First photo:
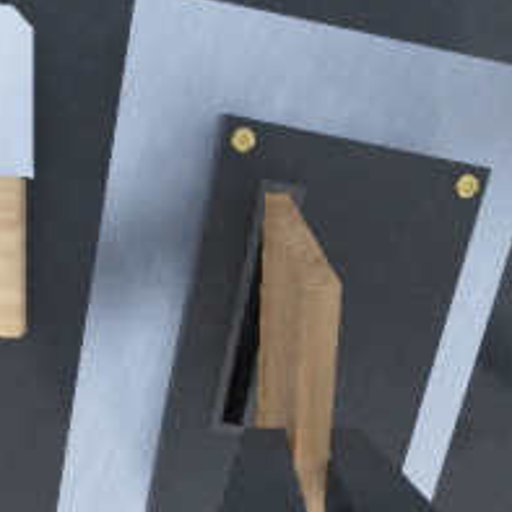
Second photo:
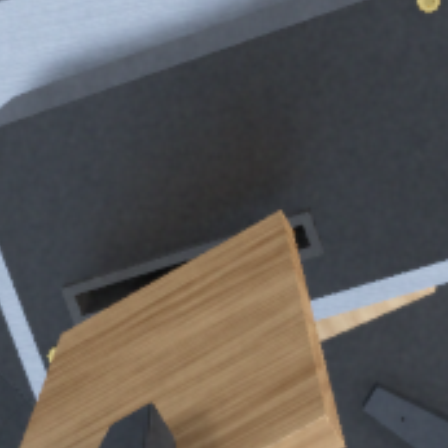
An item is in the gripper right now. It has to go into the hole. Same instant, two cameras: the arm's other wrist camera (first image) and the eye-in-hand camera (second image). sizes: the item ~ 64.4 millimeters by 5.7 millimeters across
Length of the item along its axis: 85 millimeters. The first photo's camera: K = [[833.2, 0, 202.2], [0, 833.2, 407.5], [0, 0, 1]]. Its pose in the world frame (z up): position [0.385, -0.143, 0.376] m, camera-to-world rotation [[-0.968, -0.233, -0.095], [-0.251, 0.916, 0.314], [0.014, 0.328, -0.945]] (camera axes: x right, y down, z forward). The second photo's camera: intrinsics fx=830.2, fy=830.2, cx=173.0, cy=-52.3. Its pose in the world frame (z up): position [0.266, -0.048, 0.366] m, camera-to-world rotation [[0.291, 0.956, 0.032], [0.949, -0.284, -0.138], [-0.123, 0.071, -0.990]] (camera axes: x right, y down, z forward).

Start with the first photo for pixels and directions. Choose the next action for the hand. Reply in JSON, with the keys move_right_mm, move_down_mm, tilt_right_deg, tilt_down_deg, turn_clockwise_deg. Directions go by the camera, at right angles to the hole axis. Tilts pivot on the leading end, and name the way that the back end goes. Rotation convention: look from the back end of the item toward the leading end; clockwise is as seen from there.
{"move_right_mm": -3.3, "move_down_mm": 0.8, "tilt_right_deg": 1, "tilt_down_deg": -4, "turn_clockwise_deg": 10}
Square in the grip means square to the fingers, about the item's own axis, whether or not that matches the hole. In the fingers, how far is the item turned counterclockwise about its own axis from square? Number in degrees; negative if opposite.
-0.6
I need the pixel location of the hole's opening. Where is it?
(255, 314)
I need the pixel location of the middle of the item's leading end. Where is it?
(271, 320)
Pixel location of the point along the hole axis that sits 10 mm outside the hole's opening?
(258, 322)
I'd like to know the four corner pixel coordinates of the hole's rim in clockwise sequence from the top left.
(270, 191), (293, 196), (241, 426), (220, 422)
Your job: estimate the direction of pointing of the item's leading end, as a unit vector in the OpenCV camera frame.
[0.00, -0.40, 0.92]
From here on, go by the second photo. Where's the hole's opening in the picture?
(189, 271)
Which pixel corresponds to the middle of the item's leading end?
(175, 281)
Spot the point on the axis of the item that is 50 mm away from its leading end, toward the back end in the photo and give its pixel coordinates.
(163, 397)
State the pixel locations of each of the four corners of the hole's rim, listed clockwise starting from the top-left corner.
(74, 295), (302, 225), (310, 246), (82, 316)
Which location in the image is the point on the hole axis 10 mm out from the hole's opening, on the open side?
(185, 290)
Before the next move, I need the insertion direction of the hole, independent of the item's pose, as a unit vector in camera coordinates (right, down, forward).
[0.12, -0.07, 0.99]
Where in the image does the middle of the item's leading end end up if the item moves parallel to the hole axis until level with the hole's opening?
(180, 262)
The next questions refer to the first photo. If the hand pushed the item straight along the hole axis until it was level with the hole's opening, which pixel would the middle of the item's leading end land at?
(267, 311)
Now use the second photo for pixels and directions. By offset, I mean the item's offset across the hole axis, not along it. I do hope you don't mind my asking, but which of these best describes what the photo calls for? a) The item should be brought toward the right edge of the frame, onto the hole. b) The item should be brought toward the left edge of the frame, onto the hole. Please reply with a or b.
a
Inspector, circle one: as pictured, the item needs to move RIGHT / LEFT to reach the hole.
Right
